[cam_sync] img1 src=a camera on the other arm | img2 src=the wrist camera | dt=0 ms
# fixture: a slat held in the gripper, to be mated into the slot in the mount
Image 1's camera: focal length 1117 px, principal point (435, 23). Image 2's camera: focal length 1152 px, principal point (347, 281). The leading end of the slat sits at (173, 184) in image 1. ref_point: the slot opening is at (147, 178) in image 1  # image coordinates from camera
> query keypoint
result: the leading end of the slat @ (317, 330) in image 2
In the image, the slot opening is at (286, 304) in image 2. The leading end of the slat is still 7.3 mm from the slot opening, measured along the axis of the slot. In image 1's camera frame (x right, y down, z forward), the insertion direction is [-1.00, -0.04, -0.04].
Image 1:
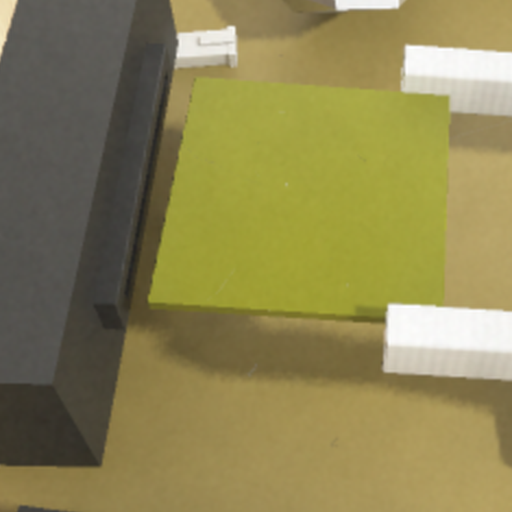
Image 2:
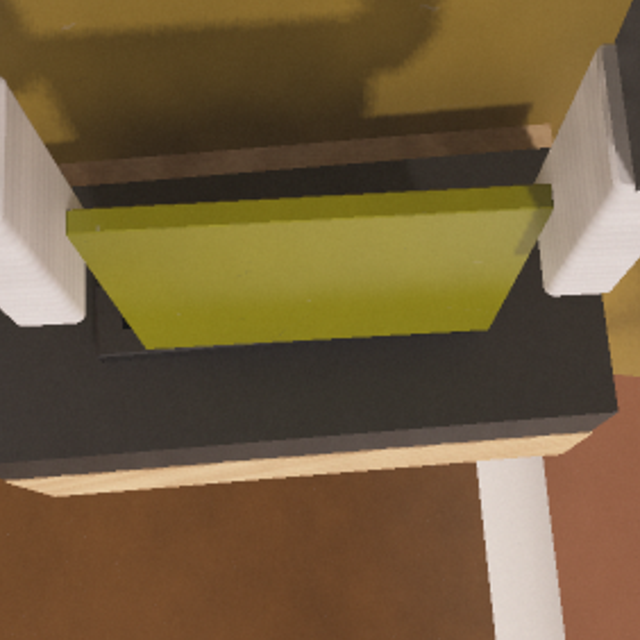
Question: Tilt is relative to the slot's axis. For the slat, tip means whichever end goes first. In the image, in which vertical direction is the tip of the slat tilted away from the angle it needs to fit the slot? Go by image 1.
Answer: Up
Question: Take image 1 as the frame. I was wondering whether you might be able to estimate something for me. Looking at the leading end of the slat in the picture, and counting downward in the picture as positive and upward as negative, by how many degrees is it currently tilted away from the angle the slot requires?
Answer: -2°
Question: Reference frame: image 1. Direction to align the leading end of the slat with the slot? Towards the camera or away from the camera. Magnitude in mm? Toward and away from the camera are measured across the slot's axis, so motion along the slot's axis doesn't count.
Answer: 8 mm away
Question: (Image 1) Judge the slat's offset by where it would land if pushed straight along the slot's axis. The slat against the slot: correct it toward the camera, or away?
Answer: away
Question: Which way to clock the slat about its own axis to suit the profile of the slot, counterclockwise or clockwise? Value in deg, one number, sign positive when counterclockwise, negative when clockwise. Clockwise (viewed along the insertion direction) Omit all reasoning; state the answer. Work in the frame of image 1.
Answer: +1
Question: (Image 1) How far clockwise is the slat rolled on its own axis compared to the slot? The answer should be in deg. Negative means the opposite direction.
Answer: +1
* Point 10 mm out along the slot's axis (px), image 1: (192, 179)
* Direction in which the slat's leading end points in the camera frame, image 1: [-1.00, -0.07, -0.04]
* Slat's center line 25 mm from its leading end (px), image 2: (315, 290)
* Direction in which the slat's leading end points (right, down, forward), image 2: [-0.01, 0.28, 0.96]
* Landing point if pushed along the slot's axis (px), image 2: (319, 339)
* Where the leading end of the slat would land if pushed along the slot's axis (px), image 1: (139, 183)
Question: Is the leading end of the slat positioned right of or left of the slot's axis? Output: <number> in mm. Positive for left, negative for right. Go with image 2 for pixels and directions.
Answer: -6
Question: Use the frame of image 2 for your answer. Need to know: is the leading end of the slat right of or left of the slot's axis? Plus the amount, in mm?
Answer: 6 mm right
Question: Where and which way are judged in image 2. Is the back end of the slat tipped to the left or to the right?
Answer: right
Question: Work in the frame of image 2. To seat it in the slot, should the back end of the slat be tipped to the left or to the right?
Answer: left
